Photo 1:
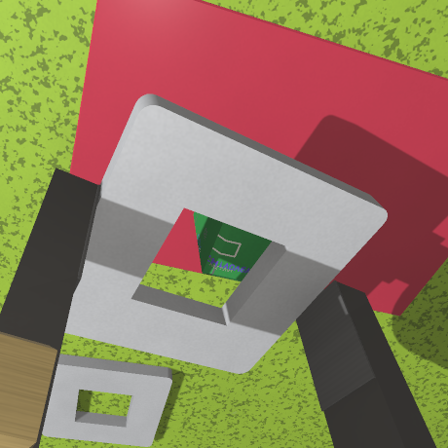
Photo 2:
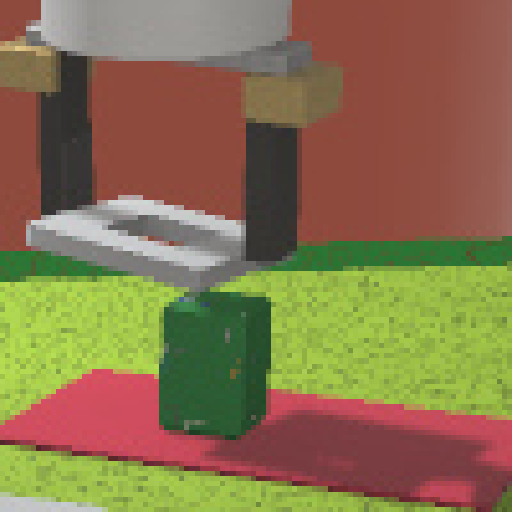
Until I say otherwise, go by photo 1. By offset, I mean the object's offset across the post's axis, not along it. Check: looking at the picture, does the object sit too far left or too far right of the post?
Too far left
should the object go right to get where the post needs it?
yes
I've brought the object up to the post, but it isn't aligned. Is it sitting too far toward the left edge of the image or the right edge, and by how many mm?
The left edge, 14.7 mm
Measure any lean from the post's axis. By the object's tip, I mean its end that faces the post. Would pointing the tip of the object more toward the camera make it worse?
Yes
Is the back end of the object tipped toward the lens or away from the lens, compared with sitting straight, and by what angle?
Away from the lens, 4°
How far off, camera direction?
11.8 mm too close to the camera.
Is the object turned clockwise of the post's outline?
Yes.
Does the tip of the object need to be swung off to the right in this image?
Yes.
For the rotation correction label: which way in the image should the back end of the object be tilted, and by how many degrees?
Left, 4°
